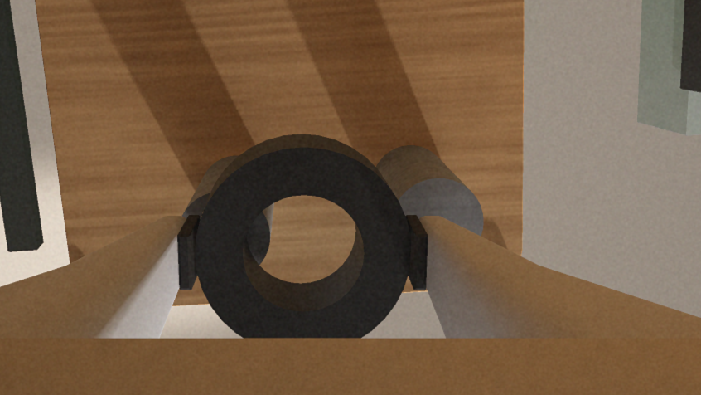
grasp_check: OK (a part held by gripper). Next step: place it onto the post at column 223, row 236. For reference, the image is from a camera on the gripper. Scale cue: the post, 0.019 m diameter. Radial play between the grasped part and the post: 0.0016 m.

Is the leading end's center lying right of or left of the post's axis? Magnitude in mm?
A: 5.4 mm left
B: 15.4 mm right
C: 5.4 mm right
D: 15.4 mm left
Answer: B
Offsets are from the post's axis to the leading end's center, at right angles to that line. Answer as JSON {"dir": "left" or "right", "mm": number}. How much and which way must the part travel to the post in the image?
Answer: {"dir": "left", "mm": 15.4}
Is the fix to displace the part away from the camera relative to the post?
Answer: Yes
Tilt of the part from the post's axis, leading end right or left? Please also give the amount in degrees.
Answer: 1.3 deg left
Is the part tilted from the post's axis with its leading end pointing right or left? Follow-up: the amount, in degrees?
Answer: 1.3 deg left
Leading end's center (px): (301, 231)
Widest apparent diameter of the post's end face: 93 px
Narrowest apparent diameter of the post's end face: 88 px
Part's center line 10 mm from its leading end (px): (302, 245)
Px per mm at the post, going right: 4.9
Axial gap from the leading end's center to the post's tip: 1.8 mm
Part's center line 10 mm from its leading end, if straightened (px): (301, 245)
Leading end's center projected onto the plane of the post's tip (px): (300, 228)
